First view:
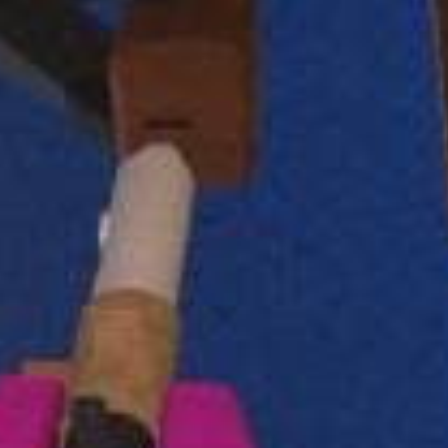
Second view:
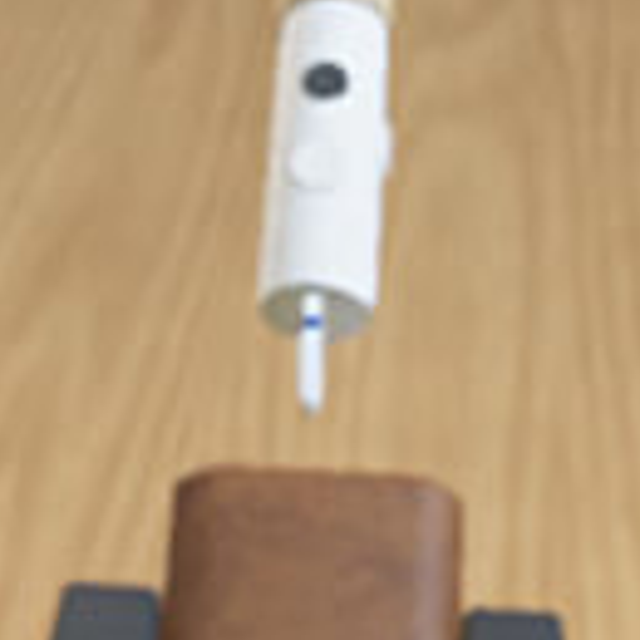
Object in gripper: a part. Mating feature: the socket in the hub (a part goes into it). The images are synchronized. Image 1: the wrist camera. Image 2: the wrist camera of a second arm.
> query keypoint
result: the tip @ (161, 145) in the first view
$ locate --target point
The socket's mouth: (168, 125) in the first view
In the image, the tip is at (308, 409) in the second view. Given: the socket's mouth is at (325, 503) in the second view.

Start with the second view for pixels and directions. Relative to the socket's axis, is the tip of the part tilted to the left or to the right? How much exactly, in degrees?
0°

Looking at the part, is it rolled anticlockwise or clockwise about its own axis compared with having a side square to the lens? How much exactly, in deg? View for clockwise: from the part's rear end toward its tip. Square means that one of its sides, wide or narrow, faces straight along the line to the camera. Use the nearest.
Hard to tell from this view: probably between 29° clockwise and 6° anticlockwise. I'd look again from closer, or from another side.
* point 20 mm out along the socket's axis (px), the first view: (152, 223)
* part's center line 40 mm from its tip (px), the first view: (121, 380)
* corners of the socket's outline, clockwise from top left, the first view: (146, 119), (190, 118), (191, 131), (147, 131)
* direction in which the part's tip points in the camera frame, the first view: [0.01, -0.65, 0.76]
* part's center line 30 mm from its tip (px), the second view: (332, 53)
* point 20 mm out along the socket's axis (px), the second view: (340, 251)
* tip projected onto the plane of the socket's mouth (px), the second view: (302, 502)
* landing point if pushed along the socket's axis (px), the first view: (167, 113)
